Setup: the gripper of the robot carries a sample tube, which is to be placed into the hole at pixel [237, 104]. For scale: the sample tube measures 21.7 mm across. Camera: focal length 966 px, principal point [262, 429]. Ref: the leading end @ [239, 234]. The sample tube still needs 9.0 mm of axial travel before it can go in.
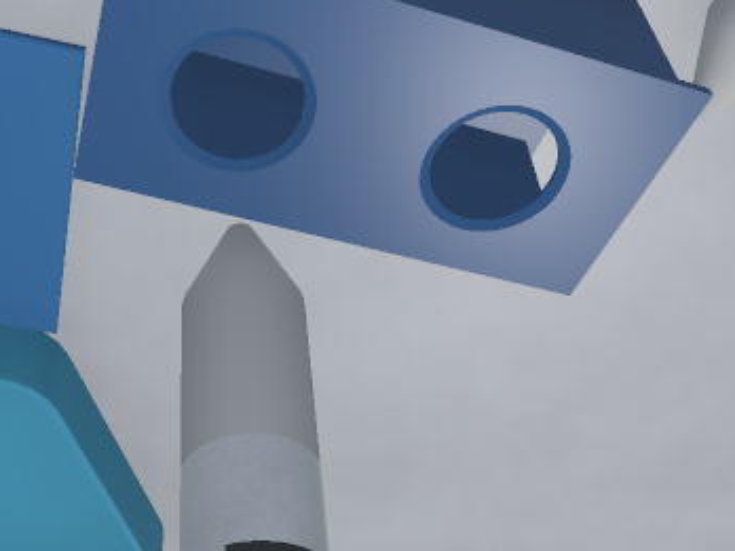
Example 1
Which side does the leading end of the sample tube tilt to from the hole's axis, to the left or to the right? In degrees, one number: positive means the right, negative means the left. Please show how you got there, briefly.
Leading end at [239, 234]
50 mm back along its center line: [249, 451]
If it were straight, that would be at [235, 438]
The difference has a component of 15.3 px to the right
At about 6.4 px/mm, that's 15.3 / 6.4 = 2.4 mm
Its rear end leans asin(2.4 / 50) = 3° that way, so its leading end points to the left
Final answer: -3

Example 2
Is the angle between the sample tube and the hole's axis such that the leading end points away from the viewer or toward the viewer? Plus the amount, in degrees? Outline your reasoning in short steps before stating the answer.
Leading end at [239, 234]
50 mm back along its center line: [249, 451]
If it were straight, that would be at [235, 438]
The difference has a component of 13.4 px away from the viewer
At about 4.04 px/mm, that's 13.4 / 4.04 = 3.3 mm
Its rear end leans asin(3.3 / 50) = 4° that way, so its leading end points toward the viewer
Final answer: 4 deg toward

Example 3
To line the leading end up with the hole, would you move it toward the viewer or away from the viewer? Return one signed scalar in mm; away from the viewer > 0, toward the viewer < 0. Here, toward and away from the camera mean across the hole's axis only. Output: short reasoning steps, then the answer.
Leading end at [239, 234], hole at [237, 104]
Gap along the axis ≈ 9.0 mm
Pushed straight in, it lands at [240, 204]
Its miss has a component of 99.6 px away from the viewer
Scale that way ≈ 4.63 px/mm
Offset = 99.6 / 4.63 = 21.5 mm
Final answer: -21.5

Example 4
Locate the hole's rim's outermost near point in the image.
[239, 40]

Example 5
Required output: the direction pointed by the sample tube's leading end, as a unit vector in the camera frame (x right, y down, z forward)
[-0.05, -0.81, 0.59]
